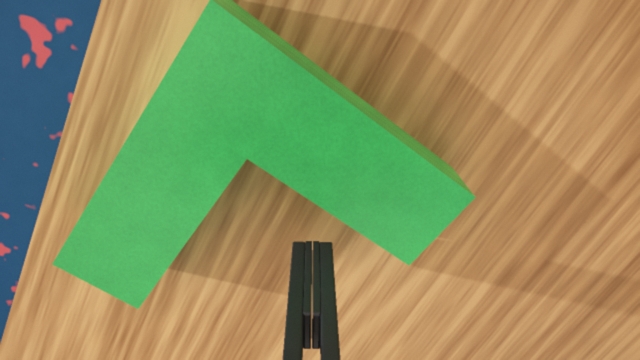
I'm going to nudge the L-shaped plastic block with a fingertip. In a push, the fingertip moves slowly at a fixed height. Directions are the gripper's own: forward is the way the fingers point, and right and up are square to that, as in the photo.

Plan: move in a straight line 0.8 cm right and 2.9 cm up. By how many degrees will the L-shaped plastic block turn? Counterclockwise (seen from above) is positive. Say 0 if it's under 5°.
22
